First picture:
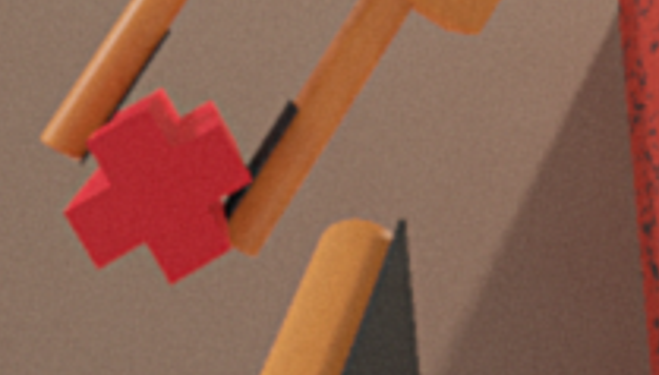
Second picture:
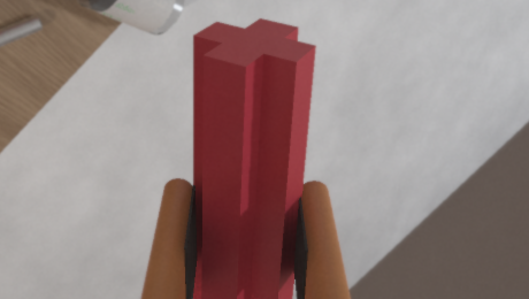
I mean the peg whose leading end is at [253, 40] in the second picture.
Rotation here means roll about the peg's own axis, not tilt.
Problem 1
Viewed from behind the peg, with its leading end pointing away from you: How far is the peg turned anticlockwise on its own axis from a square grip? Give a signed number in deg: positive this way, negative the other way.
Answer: 29
